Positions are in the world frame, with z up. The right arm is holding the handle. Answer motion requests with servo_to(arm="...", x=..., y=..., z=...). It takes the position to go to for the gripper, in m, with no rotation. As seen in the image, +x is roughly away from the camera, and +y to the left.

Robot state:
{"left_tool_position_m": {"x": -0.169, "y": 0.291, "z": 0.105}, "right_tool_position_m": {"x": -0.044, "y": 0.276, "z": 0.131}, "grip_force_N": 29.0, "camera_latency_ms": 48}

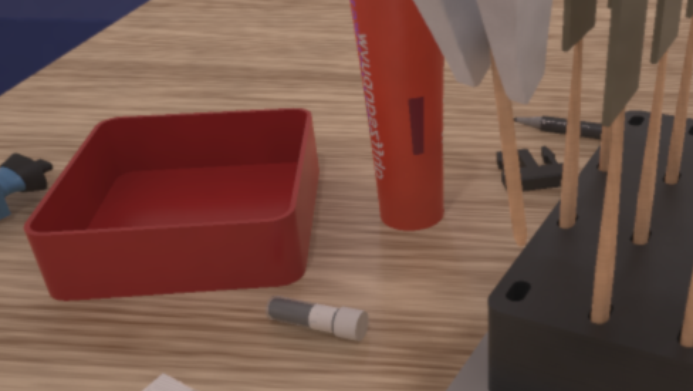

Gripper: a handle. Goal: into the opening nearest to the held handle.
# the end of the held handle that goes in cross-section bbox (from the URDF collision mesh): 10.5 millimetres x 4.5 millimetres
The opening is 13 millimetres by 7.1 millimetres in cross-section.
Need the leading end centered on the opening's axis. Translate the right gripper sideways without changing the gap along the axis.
servo_to(arm="right", x=-0.037, y=0.276, z=0.131)
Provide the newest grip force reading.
29.0 N
